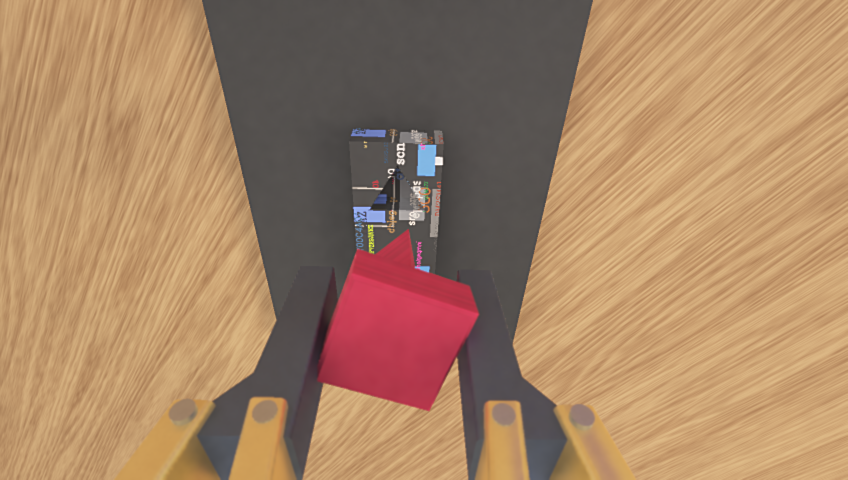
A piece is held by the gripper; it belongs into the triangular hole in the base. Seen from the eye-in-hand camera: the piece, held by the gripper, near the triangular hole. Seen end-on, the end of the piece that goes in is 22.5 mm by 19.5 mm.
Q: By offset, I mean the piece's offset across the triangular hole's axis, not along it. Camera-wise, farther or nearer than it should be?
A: Farther
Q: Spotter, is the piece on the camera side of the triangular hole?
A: No
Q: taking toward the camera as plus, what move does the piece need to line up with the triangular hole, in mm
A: +2.2 mm
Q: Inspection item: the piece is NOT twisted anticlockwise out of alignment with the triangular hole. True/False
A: True
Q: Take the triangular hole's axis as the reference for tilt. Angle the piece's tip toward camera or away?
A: toward
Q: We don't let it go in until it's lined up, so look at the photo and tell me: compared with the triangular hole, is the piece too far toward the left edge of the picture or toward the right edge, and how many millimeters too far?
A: Toward the right edge, 1.1 mm
